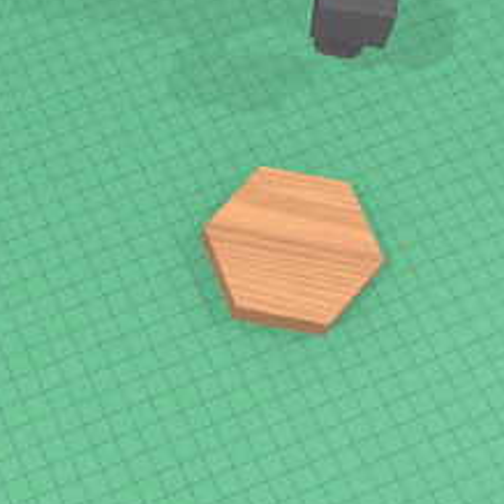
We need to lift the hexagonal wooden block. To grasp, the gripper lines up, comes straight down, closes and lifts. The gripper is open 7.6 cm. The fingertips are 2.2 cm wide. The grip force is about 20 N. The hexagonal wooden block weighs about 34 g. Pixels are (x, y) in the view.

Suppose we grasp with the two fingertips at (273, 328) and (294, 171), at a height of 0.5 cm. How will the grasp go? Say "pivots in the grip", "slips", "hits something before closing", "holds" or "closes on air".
holds
